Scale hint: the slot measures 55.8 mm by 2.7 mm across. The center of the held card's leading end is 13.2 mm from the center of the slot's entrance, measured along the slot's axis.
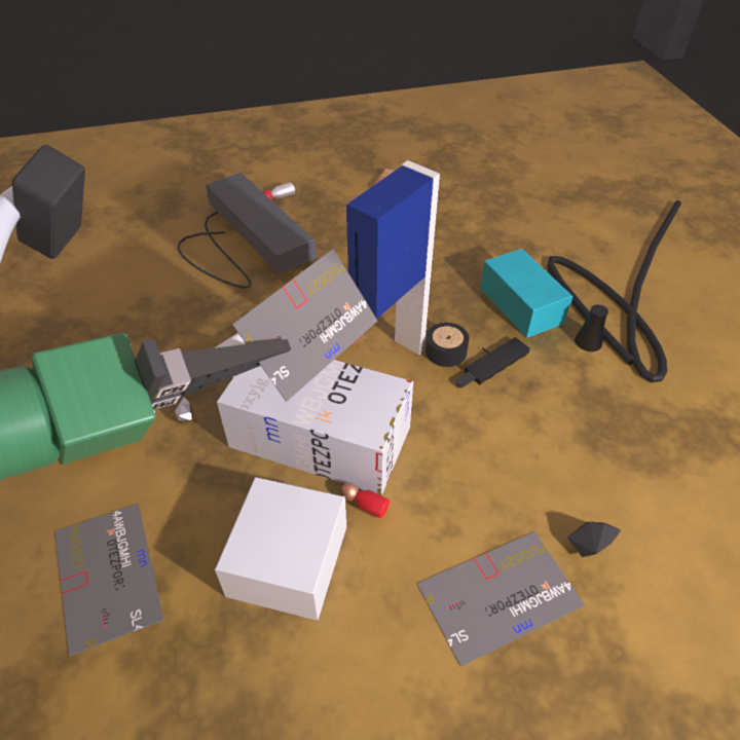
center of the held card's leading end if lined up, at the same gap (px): (343, 277)
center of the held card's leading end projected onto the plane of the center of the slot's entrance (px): (368, 275)
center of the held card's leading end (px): (355, 285)
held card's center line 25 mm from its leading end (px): (329, 306)
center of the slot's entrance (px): (356, 267)

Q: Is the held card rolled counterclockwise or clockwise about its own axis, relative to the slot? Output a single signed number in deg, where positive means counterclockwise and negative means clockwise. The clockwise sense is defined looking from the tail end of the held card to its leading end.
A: 40.9

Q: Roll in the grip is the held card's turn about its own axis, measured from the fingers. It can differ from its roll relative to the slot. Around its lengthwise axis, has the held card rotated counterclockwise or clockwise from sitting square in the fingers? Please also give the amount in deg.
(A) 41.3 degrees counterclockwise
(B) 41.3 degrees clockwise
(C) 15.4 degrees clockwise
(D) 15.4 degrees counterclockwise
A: C

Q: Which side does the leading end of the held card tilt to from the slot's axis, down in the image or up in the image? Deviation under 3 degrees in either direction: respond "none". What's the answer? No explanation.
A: none

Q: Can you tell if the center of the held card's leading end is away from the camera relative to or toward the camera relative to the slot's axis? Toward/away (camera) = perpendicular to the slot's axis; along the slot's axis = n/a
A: toward

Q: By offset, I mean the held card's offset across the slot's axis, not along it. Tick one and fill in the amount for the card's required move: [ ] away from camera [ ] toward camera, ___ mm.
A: Away from camera, 5.4 mm
